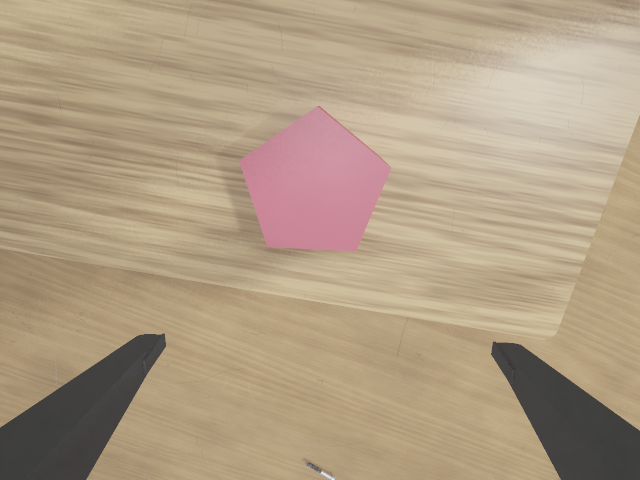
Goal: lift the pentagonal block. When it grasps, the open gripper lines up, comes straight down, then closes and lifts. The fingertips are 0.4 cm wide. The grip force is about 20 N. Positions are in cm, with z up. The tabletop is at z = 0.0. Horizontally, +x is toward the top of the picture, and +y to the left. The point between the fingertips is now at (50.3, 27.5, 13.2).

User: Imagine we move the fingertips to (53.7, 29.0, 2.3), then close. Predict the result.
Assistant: It's held firmly, and lifts cleanly.

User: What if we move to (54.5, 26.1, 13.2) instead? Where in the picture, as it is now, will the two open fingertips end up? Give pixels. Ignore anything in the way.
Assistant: (200, 199) and (564, 206)

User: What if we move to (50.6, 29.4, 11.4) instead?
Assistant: (130, 303) and (415, 309)

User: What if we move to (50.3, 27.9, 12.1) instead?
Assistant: (164, 321) and (464, 328)

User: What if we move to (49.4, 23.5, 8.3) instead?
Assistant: (310, 298) and (545, 304)

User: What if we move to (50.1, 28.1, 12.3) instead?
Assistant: (159, 329) and (462, 336)

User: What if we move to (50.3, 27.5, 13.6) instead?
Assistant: (160, 346) and (496, 355)

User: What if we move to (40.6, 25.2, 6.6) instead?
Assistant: (280, 443) and (469, 448)

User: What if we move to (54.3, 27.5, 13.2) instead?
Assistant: (149, 207) and (509, 213)
